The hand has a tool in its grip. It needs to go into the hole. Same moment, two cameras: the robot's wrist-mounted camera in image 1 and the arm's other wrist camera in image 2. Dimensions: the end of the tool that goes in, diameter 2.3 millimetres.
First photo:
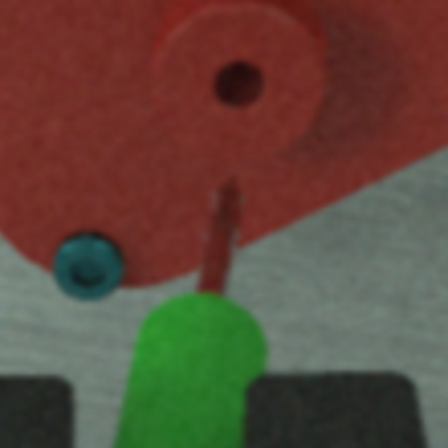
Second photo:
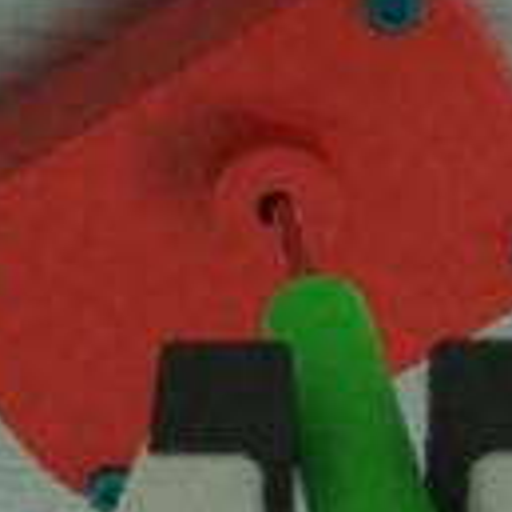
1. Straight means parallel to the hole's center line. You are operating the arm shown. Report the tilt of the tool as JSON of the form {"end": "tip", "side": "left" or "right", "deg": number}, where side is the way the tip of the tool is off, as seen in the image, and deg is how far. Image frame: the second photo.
{"end": "tip", "side": "left", "deg": 4}
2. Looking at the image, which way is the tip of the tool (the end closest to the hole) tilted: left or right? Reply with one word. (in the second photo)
left
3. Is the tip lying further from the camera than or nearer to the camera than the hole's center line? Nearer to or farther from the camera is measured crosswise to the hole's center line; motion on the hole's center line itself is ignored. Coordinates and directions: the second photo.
nearer
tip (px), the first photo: (232, 176)
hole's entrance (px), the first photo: (239, 85)
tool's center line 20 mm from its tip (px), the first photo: (208, 311)
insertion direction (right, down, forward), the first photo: [0.06, -0.55, 0.83]
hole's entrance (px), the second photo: (275, 209)
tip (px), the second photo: (281, 198)
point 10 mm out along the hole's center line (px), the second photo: (280, 255)
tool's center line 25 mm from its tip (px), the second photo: (316, 321)
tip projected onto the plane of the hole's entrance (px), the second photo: (278, 168)
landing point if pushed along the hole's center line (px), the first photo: (233, 138)
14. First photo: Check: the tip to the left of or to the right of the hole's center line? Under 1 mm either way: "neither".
neither
